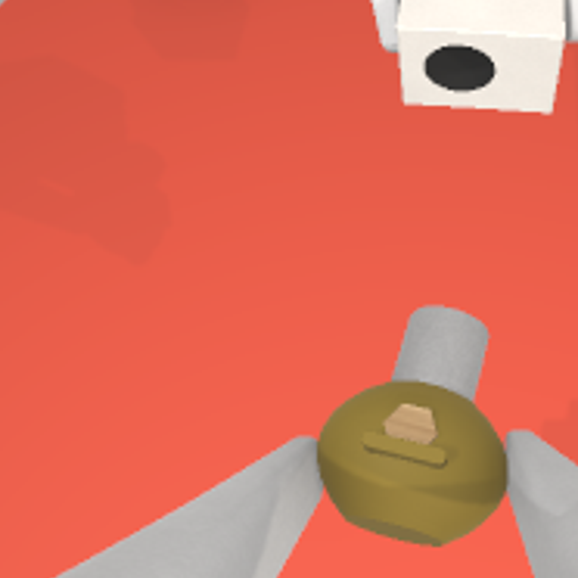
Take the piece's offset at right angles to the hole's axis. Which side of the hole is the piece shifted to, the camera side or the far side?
The far side, 3.9 mm.
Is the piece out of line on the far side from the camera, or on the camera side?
On the far side from the camera, 3.9 mm.
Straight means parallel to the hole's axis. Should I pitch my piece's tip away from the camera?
No.
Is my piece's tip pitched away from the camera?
Yes.
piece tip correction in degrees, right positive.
-9
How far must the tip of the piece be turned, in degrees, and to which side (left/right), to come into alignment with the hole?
9 degrees, left
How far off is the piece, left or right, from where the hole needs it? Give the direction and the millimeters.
2.8 mm right
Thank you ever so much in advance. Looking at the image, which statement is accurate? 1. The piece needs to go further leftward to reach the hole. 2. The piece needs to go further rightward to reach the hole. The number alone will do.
1
